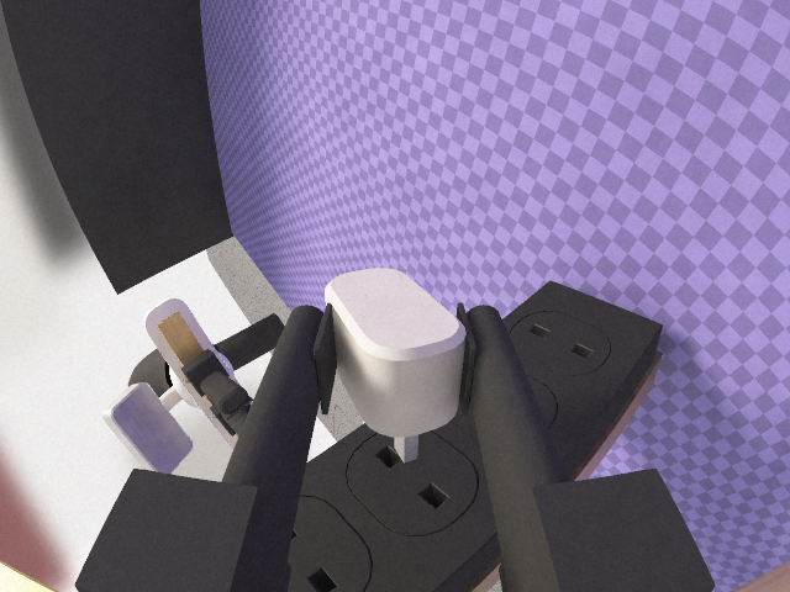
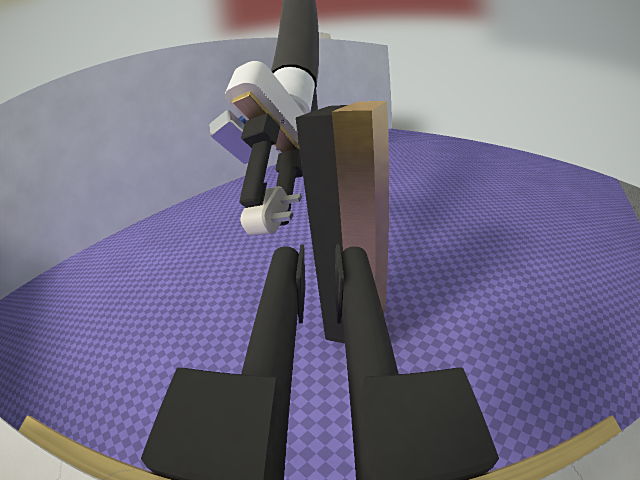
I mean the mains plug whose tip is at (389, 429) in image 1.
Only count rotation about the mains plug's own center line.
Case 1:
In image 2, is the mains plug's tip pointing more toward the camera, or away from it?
toward
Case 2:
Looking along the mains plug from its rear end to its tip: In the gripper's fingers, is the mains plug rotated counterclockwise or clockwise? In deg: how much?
24° counterclockwise
